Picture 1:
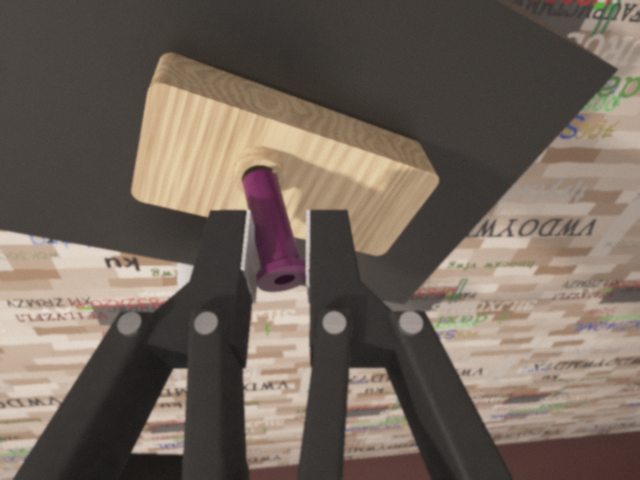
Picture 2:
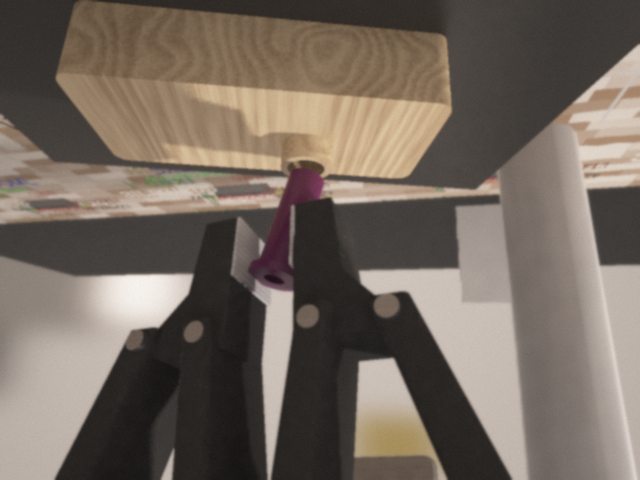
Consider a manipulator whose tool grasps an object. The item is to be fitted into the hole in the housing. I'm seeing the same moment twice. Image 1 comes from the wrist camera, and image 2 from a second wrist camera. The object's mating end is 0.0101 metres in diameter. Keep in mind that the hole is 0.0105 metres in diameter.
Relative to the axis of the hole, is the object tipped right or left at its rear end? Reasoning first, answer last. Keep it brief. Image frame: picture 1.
Tip at (260, 181)
30 mm back along its center line: (283, 275)
If it were straight, that would be at (263, 260)
The difference has a component of 20.1 px right
At about 4.24 px/mm, that's 20.1 / 4.24 = 4.7 mm
Its rear end leans asin(4.7 / 30) = 9° that way, so its tip points left
So: right
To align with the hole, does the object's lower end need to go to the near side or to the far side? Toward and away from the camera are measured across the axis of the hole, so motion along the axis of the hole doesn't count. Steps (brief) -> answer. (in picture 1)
Picture 1: tip at (260, 181), hole at (260, 180)
Picture 2: tip at (306, 179), hole at (305, 169)
Let g be the gap along the axis, d the offset away from picture 1's camera, and s the offset to the right in picture 1
s ≈ 0.0 mm
In picture 1 it looks 0.5 mm out along the axis: 0.59 g + 0.81 d = 0.5
In picture 2 it looks 2.9 mm out along the axis: 0.89 g - 0.43 d + 0.14 s = 2.9
Solving: g = 2.6 mm, d = -1.3 mm
So: far side
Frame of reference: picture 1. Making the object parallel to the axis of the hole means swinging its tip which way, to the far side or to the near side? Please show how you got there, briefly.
Tip at (260, 181)
30 mm back along its center line: (283, 275)
If it were straight, that would be at (263, 260)
The difference has a component of 20.2 px to the far side
At about 2.81 px/mm, that's 20.2 / 2.81 = 7.2 mm
Its rear end leans asin(7.2 / 30) = 14° that way, so its tip points to the near side
So: far side
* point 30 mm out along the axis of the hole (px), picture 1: (263, 256)
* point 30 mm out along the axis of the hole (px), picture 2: (301, 275)
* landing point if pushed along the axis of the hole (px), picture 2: (307, 171)
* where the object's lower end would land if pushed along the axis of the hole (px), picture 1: (260, 176)
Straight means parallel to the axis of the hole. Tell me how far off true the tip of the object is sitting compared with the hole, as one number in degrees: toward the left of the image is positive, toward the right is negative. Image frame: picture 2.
-13°
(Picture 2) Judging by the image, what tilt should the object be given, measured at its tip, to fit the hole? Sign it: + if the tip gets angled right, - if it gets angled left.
-13°
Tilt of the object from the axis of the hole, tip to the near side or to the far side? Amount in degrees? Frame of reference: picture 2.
far side, 11 deg
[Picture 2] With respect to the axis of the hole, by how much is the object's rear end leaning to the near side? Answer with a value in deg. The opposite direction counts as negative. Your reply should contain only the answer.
11
